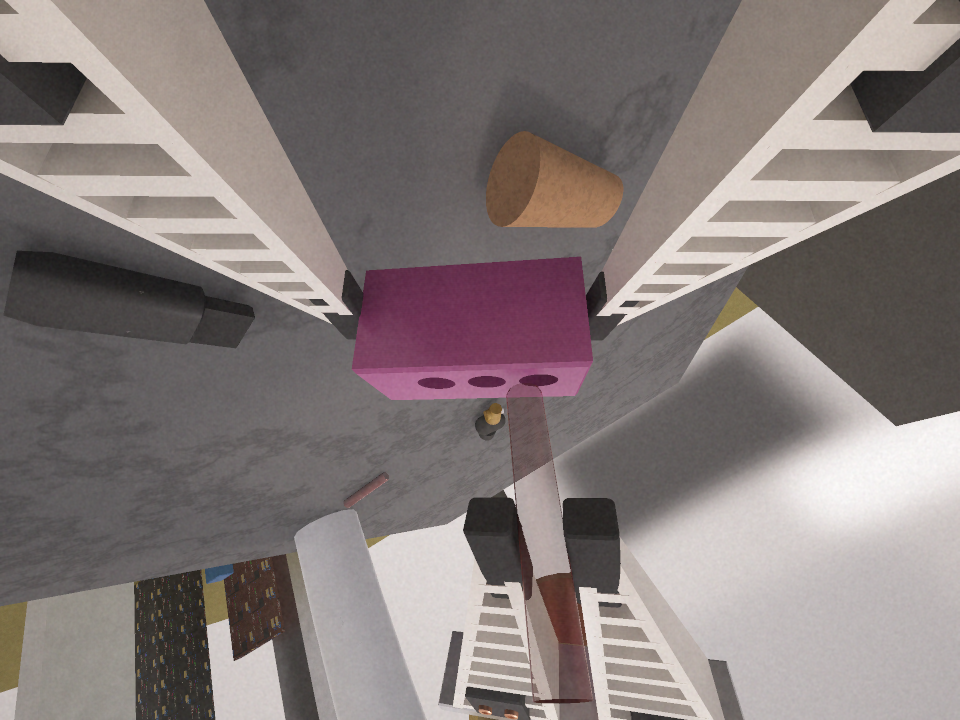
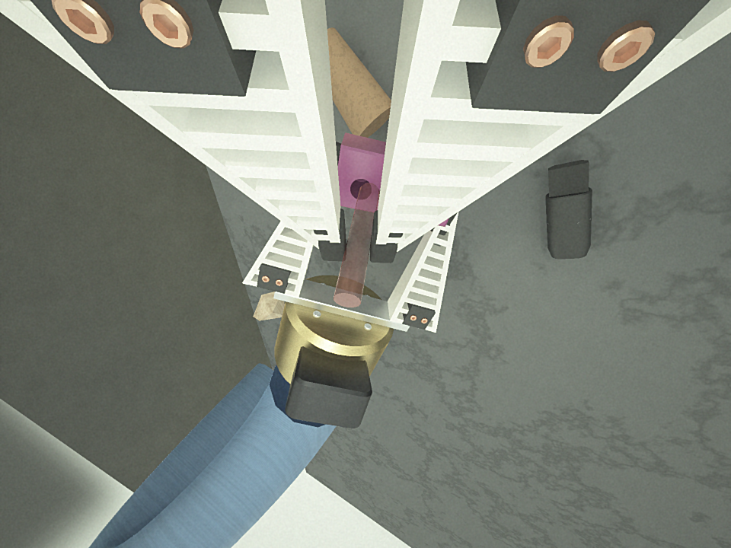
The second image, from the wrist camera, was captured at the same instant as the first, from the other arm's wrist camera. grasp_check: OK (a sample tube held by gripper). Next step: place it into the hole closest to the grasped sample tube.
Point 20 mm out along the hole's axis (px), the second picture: (360, 206)
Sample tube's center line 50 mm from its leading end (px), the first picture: (555, 639)
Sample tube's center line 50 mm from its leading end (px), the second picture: (350, 282)
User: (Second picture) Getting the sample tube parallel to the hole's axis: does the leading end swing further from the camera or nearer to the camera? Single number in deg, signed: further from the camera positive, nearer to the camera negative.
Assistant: +18
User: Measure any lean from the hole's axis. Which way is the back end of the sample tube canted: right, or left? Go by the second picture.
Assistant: It's canted left.
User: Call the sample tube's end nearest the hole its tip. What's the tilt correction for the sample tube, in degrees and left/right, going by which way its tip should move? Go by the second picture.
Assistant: 8° left
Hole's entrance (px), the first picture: (538, 380)
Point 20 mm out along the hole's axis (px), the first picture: (542, 461)
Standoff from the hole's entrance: 3 mm
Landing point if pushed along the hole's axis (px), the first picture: (523, 382)
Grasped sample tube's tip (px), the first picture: (523, 392)
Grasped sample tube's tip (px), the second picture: (369, 190)
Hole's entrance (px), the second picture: (360, 189)
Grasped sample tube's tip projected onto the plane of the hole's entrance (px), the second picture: (369, 188)
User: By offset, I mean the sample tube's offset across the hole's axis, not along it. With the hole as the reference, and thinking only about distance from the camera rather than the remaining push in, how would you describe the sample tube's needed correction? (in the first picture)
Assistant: Closer to the camera
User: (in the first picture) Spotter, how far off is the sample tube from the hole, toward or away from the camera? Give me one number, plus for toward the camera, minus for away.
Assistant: -1 mm
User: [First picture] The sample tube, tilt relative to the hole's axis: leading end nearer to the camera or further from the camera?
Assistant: Further
